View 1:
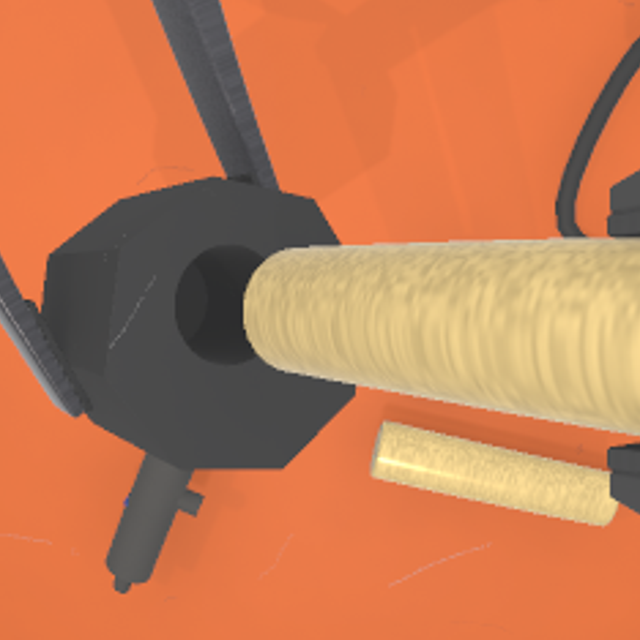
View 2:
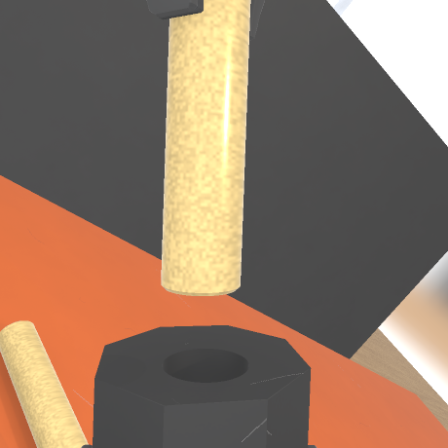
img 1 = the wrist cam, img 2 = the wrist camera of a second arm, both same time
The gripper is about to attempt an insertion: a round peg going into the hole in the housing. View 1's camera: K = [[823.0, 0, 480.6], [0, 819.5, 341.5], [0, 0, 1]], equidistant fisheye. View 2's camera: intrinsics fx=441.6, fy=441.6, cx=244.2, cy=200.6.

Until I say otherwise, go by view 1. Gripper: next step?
Shift the round peg 2.3 mm towards the camera. Then slide it straight in.
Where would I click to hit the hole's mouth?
(229, 305)
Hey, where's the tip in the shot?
(295, 309)
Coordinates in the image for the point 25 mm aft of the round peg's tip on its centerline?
(394, 317)
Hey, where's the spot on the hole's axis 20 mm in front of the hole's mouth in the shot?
(288, 309)
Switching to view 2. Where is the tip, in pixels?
(200, 287)
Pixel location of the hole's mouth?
(206, 363)
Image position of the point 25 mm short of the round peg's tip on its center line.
(204, 184)
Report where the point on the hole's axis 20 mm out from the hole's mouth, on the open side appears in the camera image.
(208, 280)
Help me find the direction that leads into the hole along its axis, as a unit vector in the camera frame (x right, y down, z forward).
[-0.04, 1.00, 0.02]
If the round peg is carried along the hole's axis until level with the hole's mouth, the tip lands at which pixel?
(198, 361)
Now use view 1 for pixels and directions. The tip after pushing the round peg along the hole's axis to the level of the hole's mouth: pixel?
(241, 305)
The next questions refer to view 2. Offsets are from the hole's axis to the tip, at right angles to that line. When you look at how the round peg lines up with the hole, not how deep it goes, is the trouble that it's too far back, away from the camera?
Yes
